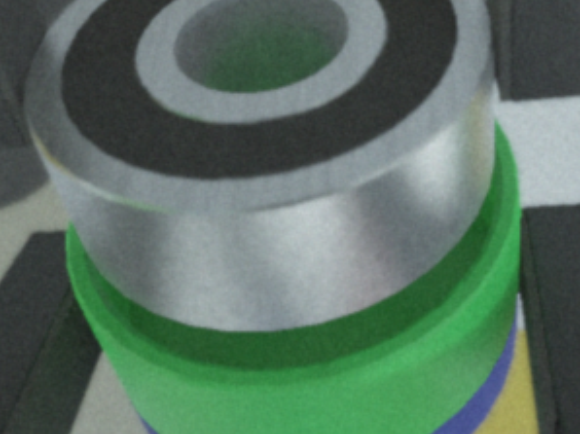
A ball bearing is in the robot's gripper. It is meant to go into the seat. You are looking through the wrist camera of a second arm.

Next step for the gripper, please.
It's lined up and straight, so push it straight in.
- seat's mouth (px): x=294, y=183
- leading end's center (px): x=287, y=151
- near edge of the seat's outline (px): x=332, y=354
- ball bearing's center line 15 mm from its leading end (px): x=261, y=35
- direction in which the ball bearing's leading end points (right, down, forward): [0.06, 0.77, 0.64]
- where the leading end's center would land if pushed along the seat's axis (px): x=294, y=182
